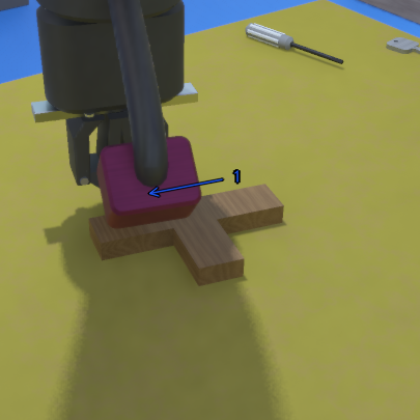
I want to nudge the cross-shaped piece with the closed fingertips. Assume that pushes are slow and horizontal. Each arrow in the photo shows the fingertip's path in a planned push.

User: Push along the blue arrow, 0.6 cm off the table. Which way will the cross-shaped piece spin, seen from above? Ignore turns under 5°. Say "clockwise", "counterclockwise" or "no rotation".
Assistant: counterclockwise
